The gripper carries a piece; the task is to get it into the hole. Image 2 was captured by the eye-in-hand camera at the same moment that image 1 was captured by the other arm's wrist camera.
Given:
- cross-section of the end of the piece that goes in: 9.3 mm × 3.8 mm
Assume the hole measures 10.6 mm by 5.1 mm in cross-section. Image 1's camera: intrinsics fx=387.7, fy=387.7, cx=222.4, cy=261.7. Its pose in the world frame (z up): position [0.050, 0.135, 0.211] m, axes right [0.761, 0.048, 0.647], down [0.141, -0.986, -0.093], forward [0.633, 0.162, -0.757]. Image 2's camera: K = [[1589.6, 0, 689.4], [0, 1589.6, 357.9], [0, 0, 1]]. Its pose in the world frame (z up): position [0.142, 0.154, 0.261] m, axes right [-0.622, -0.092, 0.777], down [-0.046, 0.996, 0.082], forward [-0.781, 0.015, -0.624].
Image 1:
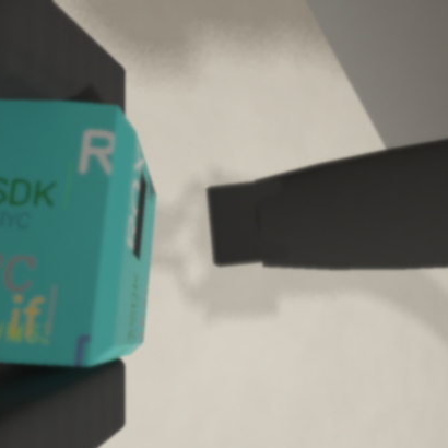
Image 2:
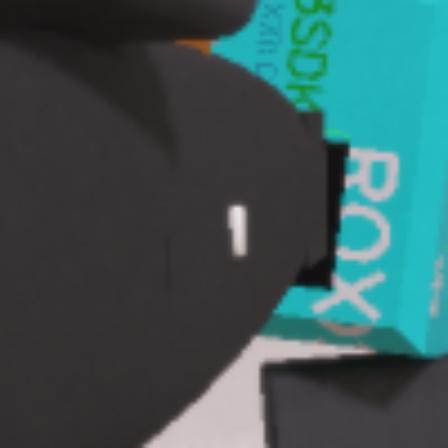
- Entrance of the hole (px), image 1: [140, 216]
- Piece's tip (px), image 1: [211, 228]
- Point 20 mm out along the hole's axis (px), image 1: [298, 226]
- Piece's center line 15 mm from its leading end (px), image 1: [336, 214]
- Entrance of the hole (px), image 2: [305, 212]
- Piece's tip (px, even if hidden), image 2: [297, 182]
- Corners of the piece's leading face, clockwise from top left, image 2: [267, 113], [324, 114], [327, 249], [271, 249]
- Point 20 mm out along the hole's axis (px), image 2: [215, 183]
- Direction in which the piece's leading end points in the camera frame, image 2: [-0.09, -0.16, 0.98]
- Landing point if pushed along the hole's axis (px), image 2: [331, 195]
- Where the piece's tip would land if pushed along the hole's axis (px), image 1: [137, 223]
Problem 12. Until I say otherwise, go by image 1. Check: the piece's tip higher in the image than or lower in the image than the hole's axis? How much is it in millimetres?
1 mm lower
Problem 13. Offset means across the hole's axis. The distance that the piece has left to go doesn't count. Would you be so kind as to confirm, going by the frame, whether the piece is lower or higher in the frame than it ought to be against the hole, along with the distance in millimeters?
Lower, 1 mm
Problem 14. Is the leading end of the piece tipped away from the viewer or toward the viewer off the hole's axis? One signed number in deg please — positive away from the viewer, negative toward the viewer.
+5
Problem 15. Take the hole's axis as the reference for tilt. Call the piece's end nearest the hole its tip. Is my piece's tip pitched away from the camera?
Yes.
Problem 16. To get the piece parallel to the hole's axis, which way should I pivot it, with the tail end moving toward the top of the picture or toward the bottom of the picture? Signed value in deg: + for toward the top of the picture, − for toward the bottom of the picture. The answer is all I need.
-10
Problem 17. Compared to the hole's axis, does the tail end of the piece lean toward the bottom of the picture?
No
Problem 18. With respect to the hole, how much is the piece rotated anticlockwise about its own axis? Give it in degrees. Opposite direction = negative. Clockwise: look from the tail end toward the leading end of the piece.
+6
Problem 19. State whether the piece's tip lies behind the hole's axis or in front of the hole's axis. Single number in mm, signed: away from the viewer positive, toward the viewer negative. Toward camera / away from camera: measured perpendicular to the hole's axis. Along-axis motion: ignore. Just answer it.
-2
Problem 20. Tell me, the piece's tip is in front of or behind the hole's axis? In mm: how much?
2 mm in front
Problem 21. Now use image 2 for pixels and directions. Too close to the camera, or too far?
Too close.
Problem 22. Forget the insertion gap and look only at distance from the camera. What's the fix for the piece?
Move it away from the camera.
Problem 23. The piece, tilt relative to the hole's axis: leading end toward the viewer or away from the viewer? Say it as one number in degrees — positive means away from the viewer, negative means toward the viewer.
+9
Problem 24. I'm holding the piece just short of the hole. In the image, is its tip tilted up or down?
Up
